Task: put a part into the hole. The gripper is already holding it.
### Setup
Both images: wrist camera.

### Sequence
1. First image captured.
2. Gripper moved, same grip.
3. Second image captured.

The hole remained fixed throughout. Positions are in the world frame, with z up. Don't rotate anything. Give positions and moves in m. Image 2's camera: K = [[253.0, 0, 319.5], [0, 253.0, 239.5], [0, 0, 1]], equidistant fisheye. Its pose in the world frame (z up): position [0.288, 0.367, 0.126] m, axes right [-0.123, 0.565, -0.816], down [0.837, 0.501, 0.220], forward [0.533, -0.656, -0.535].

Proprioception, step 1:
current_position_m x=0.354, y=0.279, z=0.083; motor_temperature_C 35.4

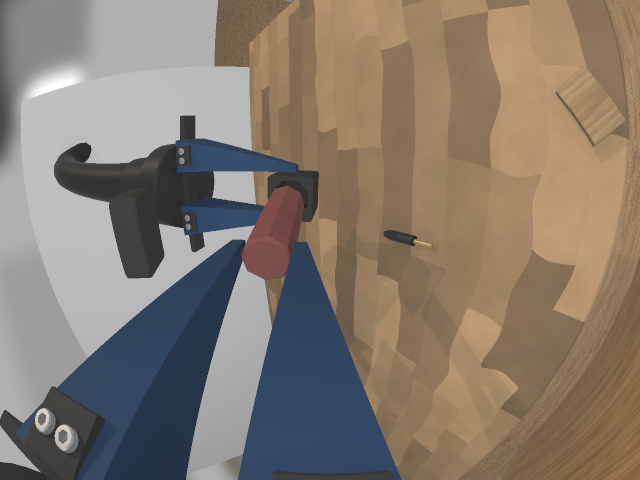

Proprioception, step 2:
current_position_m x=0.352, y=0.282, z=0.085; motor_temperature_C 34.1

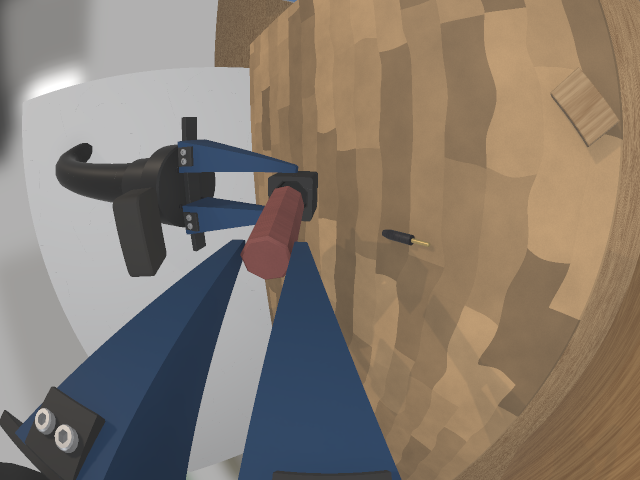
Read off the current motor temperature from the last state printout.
34.1 C
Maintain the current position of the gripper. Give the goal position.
x=0.352, y=0.282, z=0.085
